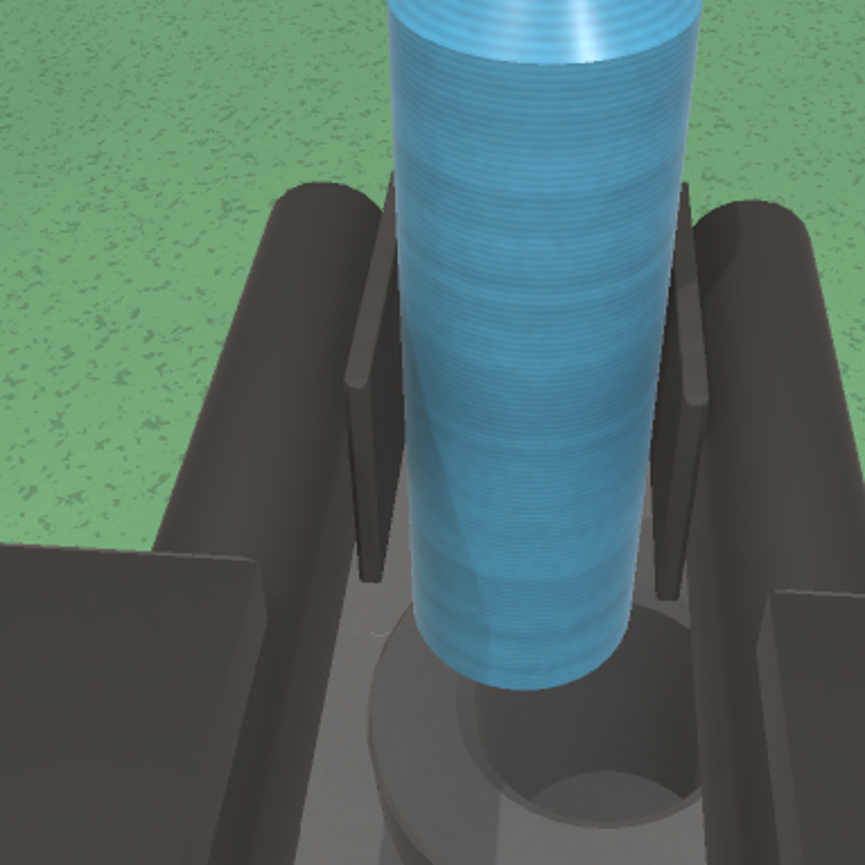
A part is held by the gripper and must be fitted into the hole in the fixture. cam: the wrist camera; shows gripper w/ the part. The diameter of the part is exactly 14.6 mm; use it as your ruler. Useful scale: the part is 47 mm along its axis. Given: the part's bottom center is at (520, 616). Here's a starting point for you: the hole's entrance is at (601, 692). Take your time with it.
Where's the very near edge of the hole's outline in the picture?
(612, 812)
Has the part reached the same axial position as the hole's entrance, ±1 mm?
No
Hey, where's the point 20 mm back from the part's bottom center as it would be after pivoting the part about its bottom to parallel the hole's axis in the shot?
(499, 396)
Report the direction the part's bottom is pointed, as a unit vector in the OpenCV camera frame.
[0.00, 0.78, 0.62]
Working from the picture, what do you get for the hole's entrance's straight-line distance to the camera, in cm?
9.1 cm
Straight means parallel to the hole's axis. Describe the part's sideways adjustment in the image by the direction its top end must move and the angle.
Left, 5°
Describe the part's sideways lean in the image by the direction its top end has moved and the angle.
Right, 5°
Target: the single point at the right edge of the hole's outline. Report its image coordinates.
(732, 685)
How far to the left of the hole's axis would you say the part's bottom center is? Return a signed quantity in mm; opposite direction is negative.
5.1
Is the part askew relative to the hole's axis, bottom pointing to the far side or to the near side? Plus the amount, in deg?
1 degree to the far side
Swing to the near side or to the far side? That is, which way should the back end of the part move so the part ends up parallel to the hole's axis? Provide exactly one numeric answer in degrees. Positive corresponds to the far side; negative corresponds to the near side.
1
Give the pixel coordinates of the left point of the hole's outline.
(471, 700)
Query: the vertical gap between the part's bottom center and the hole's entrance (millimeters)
3.8
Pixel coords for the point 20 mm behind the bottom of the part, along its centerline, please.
(528, 398)
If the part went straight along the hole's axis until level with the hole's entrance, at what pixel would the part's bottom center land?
(524, 651)
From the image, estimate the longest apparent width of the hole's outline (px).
261
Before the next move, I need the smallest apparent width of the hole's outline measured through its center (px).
221
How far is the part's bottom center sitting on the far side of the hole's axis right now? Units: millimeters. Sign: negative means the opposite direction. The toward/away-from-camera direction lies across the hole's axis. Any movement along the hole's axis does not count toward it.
3.7
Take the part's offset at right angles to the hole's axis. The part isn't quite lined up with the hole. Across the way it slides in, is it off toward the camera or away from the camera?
away
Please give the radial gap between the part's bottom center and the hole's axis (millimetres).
6.3
